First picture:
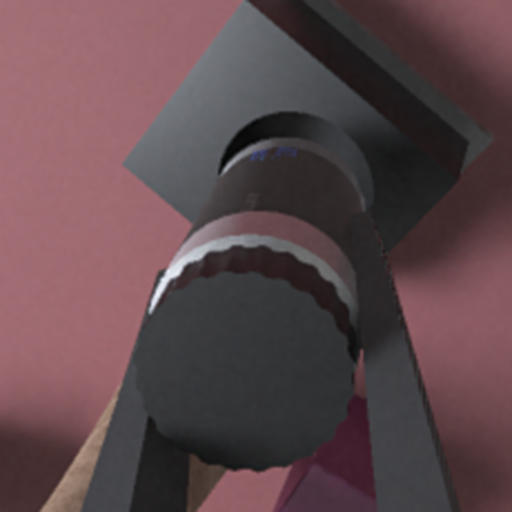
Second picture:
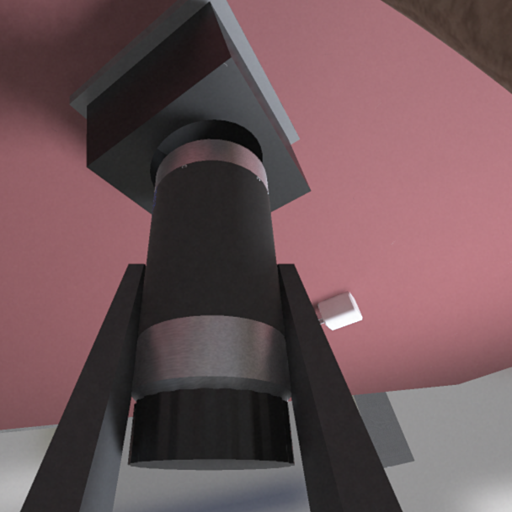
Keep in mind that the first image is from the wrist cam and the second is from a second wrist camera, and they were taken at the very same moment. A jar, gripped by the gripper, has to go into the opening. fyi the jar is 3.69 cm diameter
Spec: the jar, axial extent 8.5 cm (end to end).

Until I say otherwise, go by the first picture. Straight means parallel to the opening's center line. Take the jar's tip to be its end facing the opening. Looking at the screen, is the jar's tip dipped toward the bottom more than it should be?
Yes
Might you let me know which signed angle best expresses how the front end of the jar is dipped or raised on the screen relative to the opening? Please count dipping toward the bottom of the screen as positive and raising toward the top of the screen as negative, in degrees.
+3°
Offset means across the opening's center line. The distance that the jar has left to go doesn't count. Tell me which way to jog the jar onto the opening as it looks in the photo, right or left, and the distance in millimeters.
Left, 1 millimeter
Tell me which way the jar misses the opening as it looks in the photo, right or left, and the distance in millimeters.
Right, 1 millimeter
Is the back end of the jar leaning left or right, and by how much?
Right, 10°
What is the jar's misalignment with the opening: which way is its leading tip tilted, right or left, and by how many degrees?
Left, 10 degrees
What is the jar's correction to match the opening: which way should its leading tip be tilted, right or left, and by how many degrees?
Right, 10 degrees
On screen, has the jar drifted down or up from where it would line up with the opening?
Down
